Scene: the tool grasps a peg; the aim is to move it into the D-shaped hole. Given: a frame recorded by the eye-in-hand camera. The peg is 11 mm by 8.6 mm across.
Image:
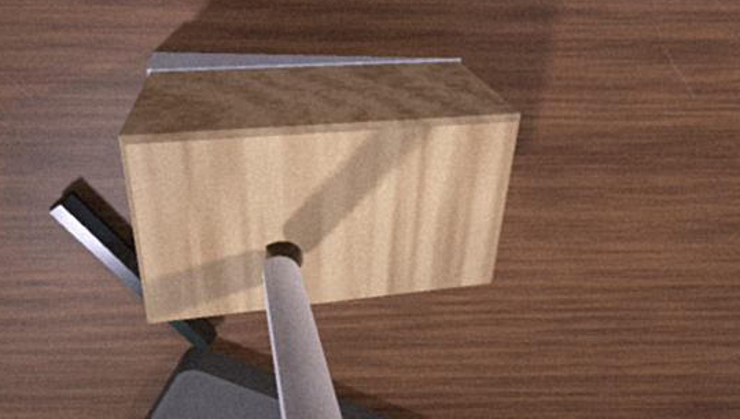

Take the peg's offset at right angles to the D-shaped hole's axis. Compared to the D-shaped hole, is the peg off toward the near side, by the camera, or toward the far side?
Toward the near side, 0.9 mm.

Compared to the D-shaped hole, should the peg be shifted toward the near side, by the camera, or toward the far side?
Toward the far side, 0.9 mm.

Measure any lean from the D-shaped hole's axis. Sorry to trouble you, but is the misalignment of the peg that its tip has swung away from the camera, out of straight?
Yes

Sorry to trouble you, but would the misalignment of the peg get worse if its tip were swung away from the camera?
Yes

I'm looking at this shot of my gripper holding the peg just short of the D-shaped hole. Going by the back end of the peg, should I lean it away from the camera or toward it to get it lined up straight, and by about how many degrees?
Away from the camera, 11°

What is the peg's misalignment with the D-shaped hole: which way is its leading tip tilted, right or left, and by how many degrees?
Left, 4 degrees

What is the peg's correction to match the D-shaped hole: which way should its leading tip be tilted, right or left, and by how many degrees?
Right, 4 degrees

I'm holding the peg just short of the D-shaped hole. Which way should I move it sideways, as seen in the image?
Right.
